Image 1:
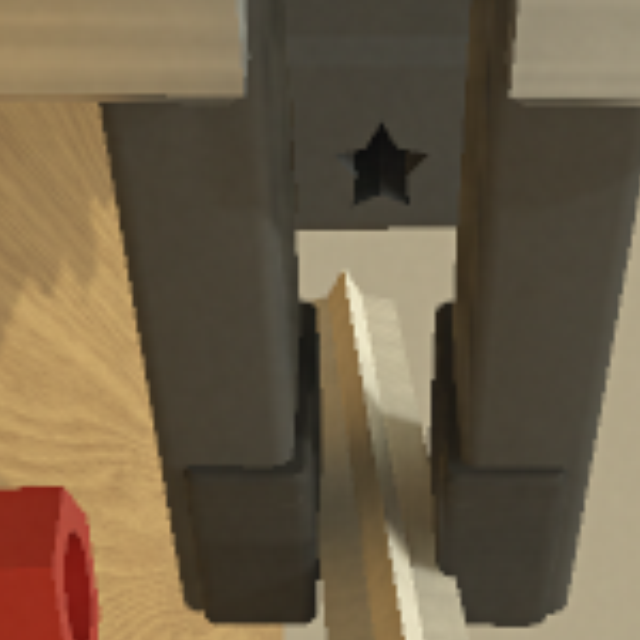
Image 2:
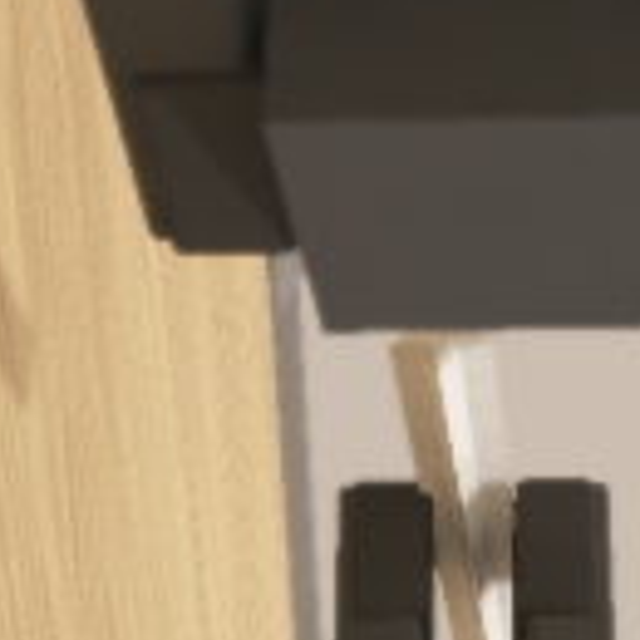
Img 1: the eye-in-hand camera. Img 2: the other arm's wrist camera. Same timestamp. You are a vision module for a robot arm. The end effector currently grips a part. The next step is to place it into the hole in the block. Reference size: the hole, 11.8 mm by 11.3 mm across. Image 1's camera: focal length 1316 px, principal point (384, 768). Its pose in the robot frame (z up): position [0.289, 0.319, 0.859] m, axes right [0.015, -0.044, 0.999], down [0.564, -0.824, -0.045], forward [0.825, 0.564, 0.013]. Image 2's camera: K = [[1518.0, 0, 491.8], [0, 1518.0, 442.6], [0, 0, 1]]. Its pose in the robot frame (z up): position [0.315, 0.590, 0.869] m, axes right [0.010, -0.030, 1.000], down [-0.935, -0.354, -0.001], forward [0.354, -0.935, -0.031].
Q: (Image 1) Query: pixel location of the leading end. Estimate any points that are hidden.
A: (344, 315)
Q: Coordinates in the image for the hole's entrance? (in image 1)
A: (381, 169)
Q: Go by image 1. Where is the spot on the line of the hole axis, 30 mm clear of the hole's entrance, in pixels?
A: (388, 320)
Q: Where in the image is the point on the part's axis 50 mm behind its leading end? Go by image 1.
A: (383, 567)
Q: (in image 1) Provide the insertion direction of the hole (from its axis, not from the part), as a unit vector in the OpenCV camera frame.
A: [-0.03, -0.82, 0.56]
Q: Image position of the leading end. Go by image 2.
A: (439, 325)
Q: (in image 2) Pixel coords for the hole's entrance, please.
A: (480, 184)
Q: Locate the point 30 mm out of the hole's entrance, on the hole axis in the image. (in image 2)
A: (486, 329)
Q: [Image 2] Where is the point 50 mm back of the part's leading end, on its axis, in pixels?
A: (478, 554)
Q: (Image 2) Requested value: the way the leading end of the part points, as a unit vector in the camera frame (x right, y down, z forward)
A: [-0.08, -0.54, -0.84]
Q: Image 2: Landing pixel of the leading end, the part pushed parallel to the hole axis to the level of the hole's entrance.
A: (423, 185)
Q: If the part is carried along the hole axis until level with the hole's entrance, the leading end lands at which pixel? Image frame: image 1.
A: (341, 170)
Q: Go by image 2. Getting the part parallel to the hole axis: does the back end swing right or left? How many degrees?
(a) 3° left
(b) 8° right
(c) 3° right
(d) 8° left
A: a
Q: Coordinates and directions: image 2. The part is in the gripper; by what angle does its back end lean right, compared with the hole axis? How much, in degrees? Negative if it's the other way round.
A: +3
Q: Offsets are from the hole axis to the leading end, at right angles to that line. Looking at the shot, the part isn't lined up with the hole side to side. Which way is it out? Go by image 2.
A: Left
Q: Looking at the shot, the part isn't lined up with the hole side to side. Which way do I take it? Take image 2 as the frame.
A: Right
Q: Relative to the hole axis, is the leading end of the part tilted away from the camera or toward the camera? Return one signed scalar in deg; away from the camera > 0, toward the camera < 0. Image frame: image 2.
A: +13
